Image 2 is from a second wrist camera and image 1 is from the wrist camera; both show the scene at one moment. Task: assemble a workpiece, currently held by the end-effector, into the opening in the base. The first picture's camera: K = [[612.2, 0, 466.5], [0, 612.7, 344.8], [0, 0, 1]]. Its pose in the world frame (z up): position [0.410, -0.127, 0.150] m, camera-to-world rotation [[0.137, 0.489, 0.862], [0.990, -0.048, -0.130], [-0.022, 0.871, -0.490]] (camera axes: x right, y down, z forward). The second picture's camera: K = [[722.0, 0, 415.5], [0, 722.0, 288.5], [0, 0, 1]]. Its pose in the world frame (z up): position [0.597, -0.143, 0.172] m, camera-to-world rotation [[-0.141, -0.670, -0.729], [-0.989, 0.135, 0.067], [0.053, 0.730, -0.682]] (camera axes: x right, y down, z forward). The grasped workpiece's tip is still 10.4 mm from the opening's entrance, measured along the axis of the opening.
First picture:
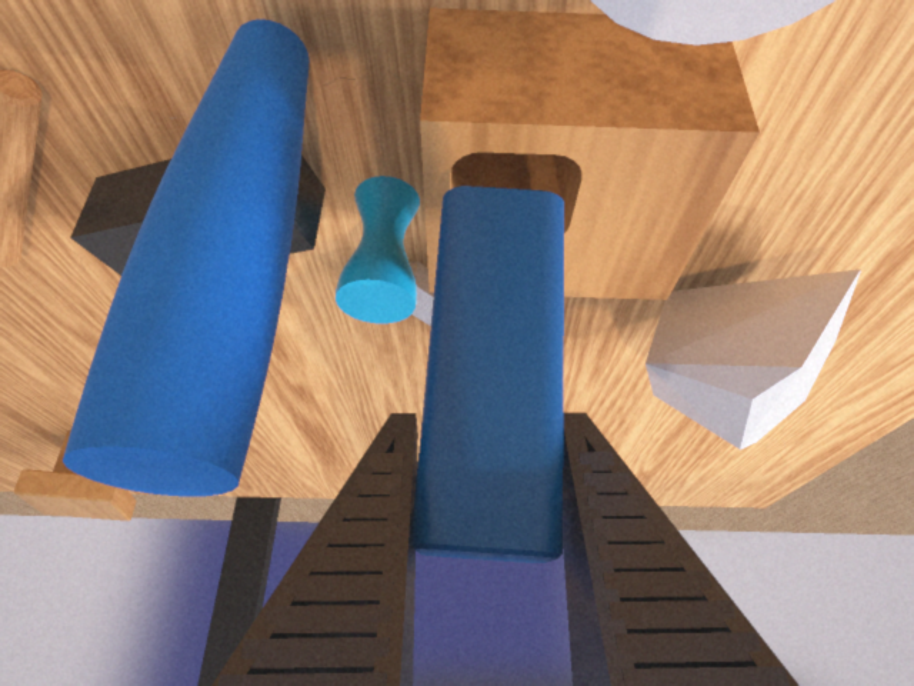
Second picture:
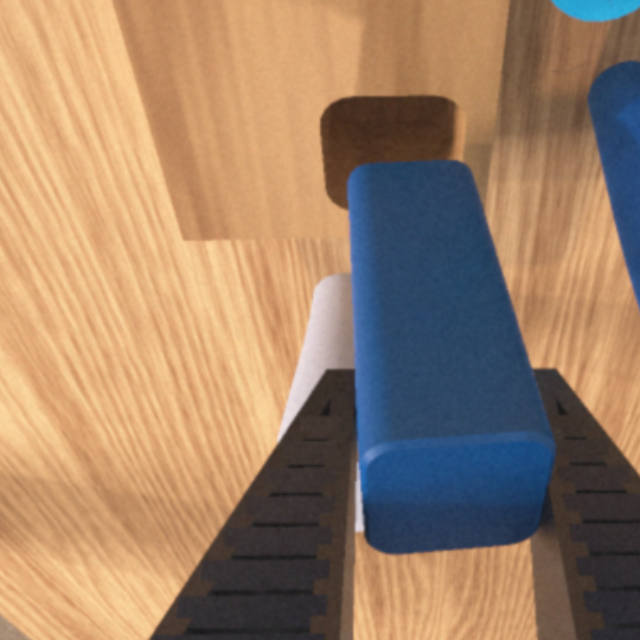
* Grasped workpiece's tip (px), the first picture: (501, 220)
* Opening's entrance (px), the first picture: (512, 201)
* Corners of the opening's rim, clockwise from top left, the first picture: (449, 151), (588, 155), (565, 243), (449, 239)
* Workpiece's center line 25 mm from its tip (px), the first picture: (495, 334)
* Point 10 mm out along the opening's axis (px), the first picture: (513, 237)
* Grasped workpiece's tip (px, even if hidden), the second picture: (410, 213)
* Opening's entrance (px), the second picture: (393, 157)
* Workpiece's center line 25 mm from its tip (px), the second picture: (424, 296)
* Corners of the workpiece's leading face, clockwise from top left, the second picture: (350, 165), (470, 160), (464, 256), (356, 261)
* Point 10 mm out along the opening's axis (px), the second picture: (394, 190)
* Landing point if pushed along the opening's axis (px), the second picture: (408, 179)
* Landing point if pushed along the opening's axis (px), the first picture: (500, 183)

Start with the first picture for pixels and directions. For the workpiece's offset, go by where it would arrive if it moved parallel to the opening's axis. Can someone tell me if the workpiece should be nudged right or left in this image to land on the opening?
It should be nudged right.

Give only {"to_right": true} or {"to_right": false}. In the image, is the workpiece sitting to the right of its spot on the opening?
{"to_right": false}

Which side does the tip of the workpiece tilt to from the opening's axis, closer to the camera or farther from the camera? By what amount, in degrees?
7 degrees closer

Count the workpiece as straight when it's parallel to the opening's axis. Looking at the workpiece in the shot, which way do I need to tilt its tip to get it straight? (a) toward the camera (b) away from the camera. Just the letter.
b

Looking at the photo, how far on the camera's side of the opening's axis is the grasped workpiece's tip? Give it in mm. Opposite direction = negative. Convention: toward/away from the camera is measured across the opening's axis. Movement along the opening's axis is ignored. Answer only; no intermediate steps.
5.7

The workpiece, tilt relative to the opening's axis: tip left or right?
Right

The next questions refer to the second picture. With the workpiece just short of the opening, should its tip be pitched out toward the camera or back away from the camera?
Out toward the camera
